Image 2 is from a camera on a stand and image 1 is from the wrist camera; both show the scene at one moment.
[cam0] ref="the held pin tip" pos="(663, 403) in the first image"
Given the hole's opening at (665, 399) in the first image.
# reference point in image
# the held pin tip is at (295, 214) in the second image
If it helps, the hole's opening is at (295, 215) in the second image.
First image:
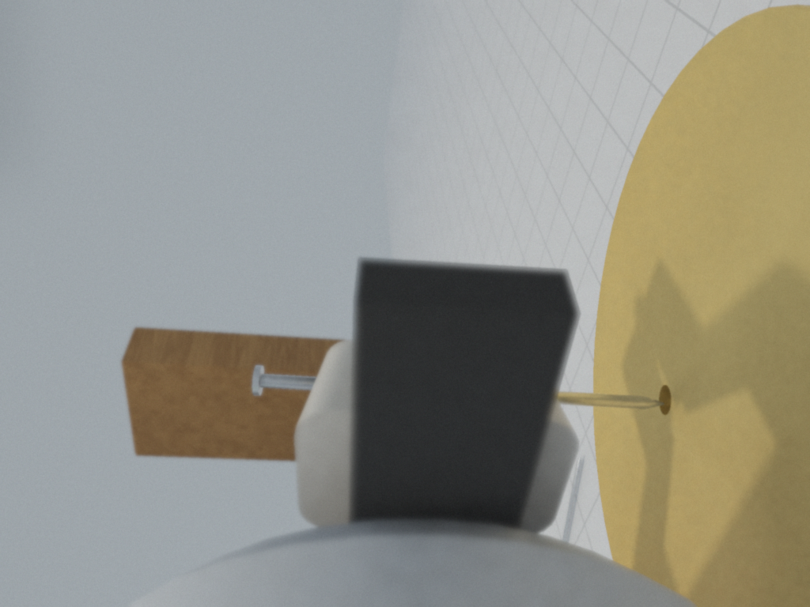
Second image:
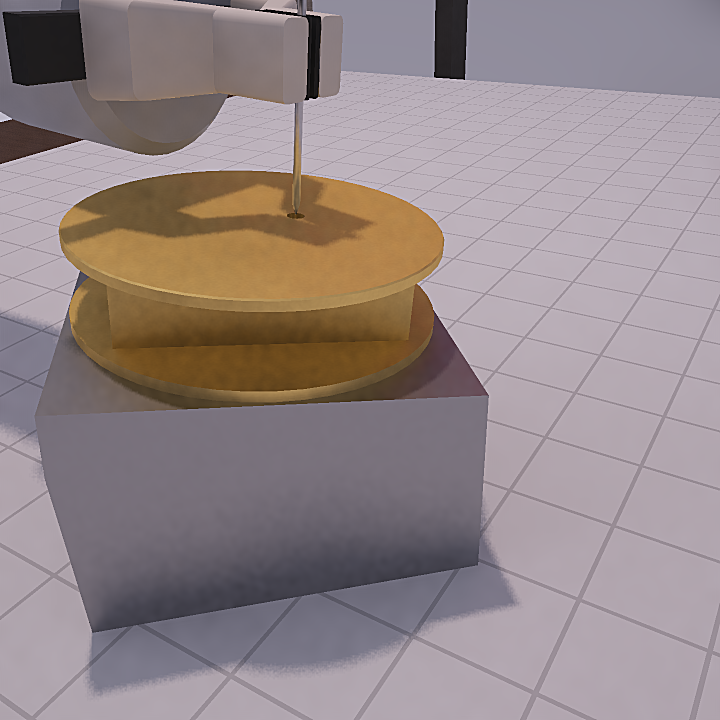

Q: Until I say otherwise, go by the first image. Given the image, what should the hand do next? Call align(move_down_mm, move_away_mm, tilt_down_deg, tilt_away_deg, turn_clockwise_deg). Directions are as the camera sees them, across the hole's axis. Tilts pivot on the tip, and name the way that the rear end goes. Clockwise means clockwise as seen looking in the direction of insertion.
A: align(-0.6, -0.1, 0, 0, 0)
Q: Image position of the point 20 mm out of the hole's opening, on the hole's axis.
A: (543, 393)
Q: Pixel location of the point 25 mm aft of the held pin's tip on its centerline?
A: (511, 395)
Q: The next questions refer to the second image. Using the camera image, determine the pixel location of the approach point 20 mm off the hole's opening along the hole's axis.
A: (298, 142)
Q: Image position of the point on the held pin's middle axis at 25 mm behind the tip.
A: (298, 122)
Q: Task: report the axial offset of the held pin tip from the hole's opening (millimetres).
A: 0 mm
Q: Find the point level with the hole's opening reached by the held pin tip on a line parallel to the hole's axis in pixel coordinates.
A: (295, 215)
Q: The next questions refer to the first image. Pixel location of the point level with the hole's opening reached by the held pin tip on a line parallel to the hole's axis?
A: (664, 403)
